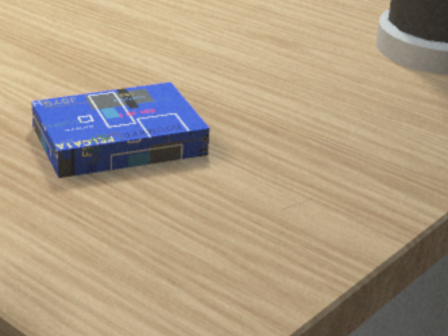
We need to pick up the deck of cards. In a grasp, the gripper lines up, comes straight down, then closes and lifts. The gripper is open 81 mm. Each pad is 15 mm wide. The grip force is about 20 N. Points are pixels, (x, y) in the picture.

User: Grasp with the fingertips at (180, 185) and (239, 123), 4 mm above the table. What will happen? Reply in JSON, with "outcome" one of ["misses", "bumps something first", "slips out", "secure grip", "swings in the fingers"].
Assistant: {"outcome": "slips out"}
